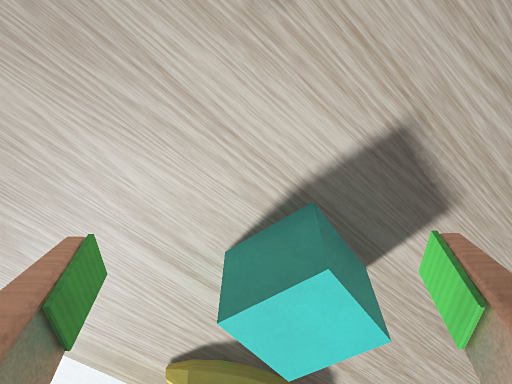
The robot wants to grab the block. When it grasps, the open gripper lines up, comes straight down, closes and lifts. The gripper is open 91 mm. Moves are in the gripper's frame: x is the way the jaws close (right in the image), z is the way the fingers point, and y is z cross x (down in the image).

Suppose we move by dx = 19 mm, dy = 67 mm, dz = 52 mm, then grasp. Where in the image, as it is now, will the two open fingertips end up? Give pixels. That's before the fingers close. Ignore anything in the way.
(210, 281) and (389, 280)

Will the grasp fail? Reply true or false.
false
